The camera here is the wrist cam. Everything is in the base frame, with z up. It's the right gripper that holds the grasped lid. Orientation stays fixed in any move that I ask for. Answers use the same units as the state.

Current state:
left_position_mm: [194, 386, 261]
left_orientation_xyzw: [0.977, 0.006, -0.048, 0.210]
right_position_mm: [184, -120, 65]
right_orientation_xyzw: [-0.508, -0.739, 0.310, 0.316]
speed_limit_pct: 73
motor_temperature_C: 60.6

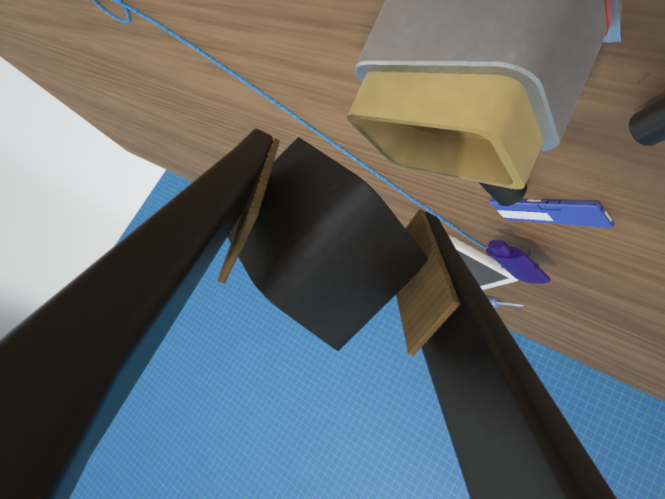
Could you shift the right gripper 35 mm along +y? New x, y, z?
[184, -85, 65]
